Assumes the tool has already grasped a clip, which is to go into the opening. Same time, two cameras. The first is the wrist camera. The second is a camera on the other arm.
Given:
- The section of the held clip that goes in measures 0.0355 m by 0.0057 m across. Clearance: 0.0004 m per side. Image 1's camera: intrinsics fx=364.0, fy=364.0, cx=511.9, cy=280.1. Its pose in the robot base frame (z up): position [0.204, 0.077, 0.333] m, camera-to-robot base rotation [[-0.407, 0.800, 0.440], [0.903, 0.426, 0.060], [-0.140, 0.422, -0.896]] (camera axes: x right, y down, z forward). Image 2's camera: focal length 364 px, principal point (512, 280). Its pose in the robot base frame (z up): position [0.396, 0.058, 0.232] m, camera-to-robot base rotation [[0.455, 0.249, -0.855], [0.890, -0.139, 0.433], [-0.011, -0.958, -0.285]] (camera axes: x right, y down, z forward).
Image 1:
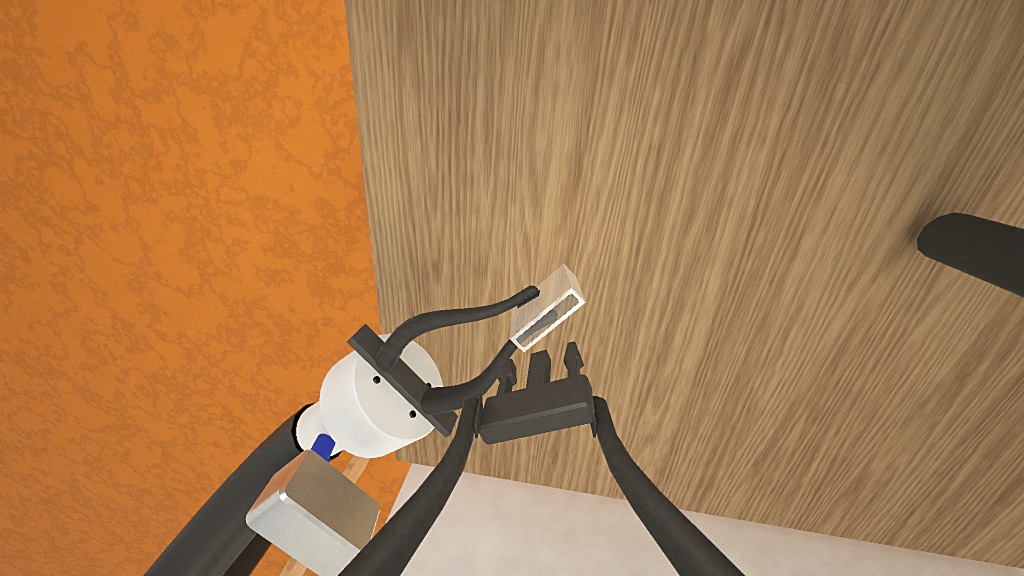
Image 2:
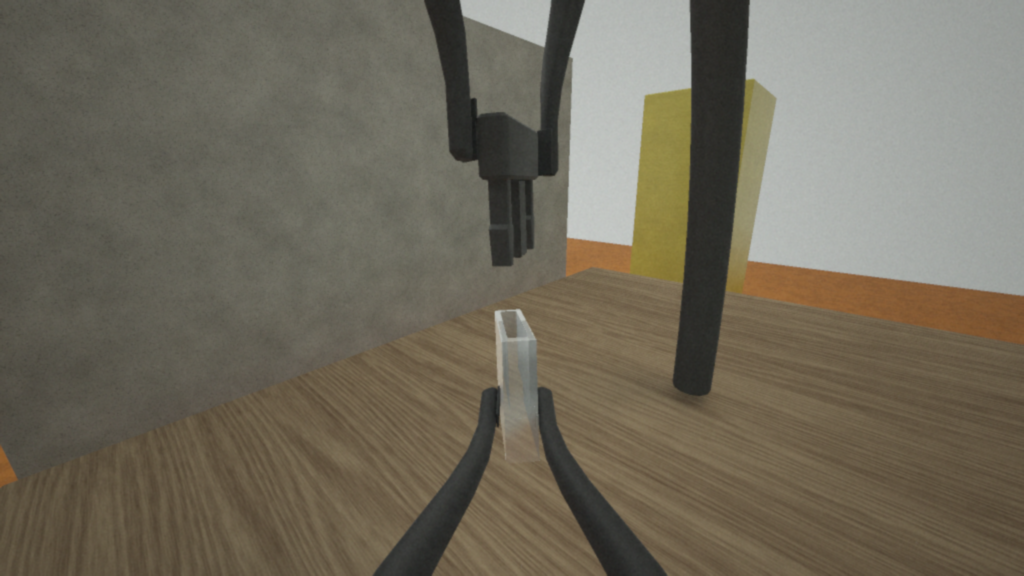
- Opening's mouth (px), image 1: (546, 321)
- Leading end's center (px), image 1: (541, 356)
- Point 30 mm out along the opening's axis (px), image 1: (550, 353)
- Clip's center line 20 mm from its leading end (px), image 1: (538, 386)
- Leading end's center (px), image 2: (515, 255)
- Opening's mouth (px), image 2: (512, 322)
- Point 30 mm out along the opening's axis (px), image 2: (509, 236)
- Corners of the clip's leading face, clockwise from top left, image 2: (491, 266), (519, 247), (534, 247), (510, 266)
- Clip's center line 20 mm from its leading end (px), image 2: (513, 192)
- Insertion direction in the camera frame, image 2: [0.03, 0.99, 0.14]
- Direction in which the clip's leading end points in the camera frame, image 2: [0.04, 0.97, 0.25]
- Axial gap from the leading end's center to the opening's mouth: 24 mm
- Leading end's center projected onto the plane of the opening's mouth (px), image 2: (518, 326)
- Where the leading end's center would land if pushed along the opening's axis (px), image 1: (539, 330)

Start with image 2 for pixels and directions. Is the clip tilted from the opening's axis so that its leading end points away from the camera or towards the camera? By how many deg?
6 degrees away

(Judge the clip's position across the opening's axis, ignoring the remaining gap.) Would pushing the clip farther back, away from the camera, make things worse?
No

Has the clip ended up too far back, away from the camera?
No

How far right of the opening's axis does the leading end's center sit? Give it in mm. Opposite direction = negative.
2

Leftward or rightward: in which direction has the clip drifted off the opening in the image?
Rightward

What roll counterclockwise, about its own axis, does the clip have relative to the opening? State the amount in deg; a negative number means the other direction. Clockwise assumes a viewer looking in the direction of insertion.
-21

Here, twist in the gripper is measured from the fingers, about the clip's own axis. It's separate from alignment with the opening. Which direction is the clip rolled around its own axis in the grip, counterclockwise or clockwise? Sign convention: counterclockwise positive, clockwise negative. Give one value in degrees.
20
